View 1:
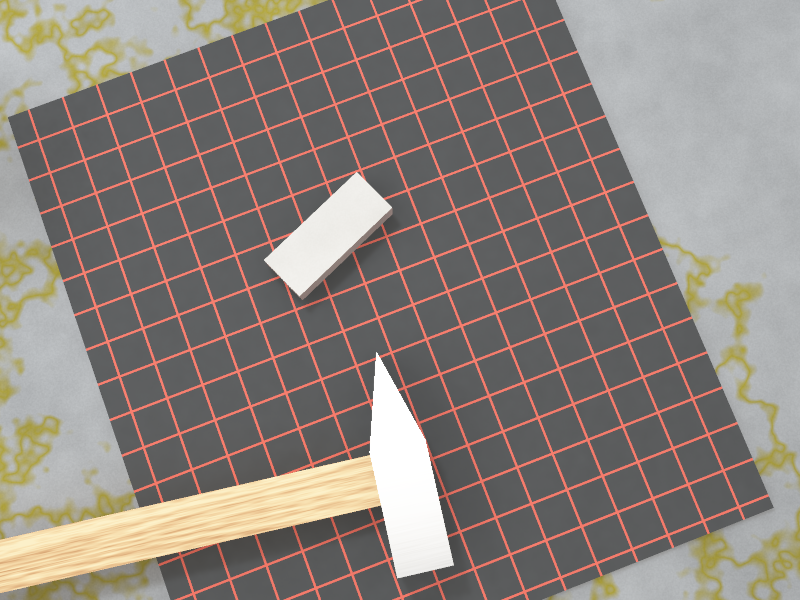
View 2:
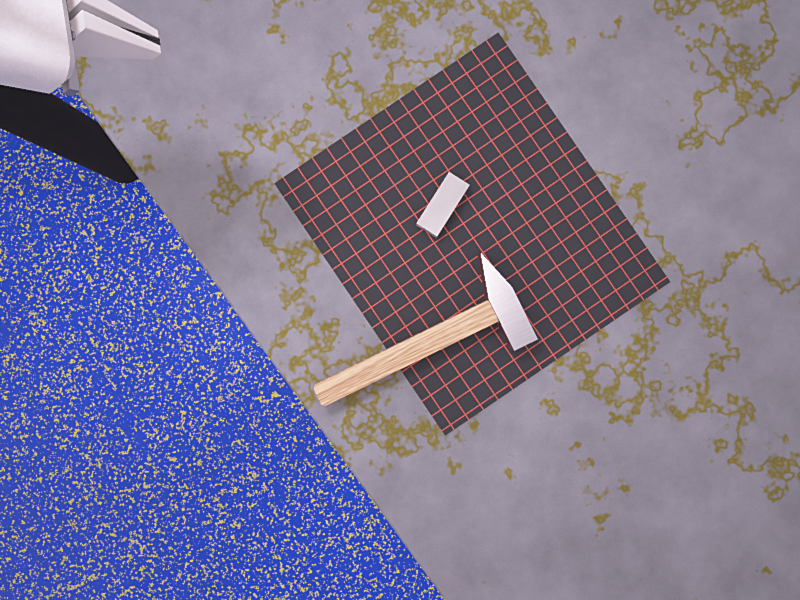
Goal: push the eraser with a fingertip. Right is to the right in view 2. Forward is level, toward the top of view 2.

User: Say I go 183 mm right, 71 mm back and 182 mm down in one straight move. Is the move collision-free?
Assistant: No
